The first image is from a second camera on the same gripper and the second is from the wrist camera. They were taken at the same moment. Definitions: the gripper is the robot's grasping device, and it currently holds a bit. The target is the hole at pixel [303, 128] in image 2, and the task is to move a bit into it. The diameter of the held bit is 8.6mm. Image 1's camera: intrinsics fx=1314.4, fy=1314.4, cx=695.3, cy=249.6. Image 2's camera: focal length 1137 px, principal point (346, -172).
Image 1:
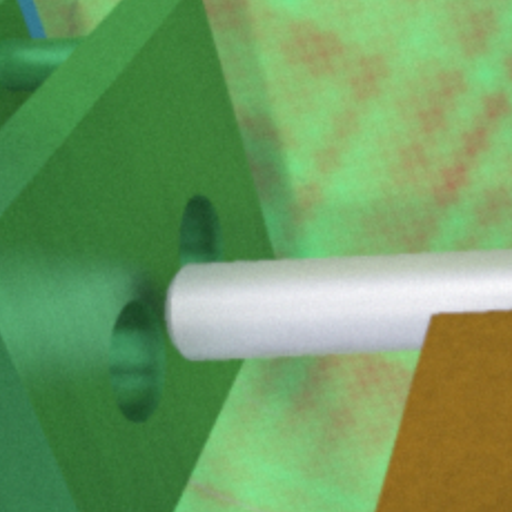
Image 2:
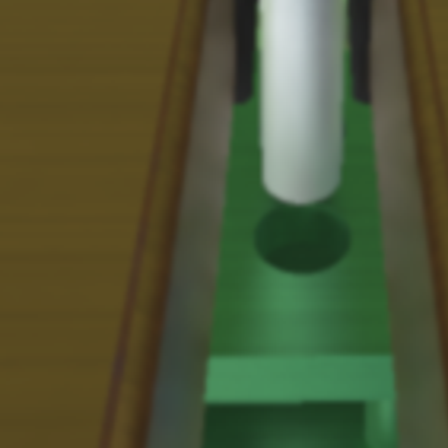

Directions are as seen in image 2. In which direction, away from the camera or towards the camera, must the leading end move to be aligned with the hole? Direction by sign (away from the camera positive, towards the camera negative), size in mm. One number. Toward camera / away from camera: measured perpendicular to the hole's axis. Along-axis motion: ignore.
11
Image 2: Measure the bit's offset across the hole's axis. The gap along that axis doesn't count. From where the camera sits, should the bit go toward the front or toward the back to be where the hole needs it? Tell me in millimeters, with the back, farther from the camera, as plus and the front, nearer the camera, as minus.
+11 mm
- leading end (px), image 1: (182, 312)
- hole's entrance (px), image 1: (202, 249)
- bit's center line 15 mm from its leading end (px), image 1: (349, 305)
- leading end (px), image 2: (301, 180)
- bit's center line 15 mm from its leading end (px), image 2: (302, 71)
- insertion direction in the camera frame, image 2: [-0.02, 0.91, 0.42]
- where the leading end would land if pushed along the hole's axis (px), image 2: (301, 191)
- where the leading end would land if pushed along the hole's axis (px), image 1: (164, 313)
